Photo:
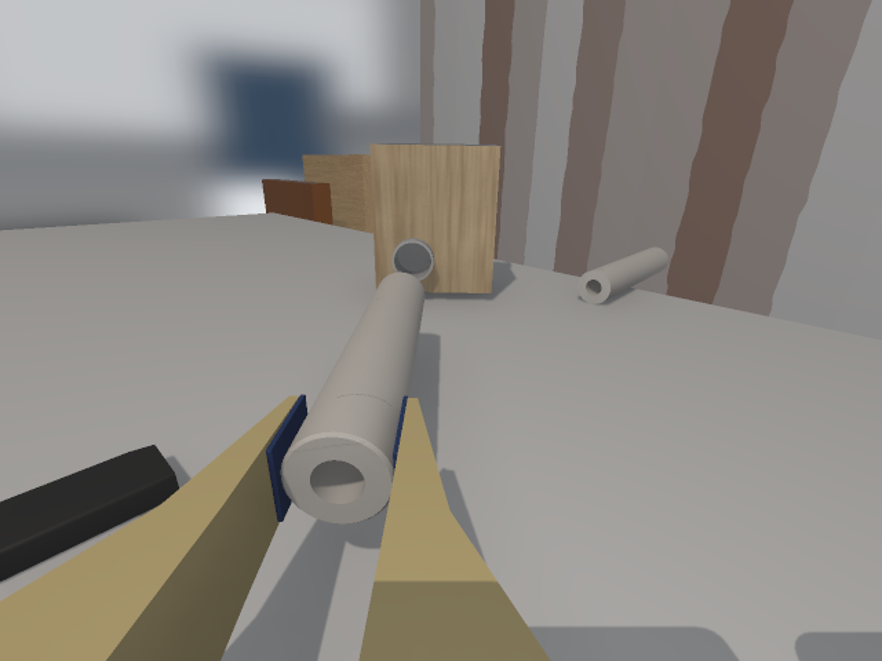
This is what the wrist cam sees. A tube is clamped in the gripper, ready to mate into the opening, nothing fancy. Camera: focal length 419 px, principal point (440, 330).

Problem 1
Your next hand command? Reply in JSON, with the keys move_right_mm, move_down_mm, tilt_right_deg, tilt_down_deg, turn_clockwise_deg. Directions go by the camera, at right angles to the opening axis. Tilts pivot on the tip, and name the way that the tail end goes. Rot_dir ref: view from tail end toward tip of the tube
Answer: {"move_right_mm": 0.0, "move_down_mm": 0.0, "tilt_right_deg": 0, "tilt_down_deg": 0, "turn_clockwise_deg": 0}
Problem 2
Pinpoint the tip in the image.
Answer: (401, 295)
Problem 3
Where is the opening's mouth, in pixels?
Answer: (412, 261)
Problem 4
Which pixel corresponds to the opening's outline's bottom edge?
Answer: (413, 279)
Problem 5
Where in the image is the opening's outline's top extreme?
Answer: (412, 242)
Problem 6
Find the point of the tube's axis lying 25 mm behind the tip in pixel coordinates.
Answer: (395, 313)
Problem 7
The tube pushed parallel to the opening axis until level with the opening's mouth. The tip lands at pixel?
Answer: (412, 261)
